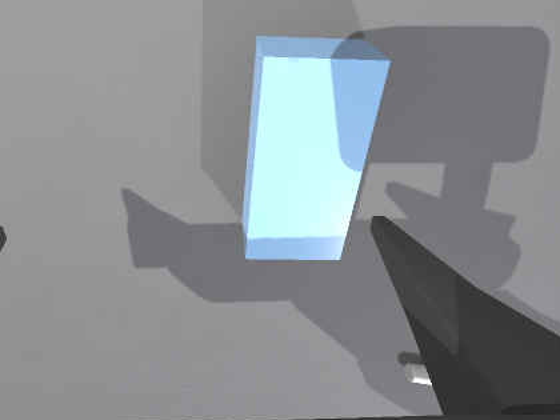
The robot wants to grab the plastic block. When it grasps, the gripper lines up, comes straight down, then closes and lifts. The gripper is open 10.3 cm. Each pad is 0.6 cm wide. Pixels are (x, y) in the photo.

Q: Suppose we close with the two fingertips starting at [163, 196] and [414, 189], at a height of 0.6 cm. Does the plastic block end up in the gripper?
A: Yes.
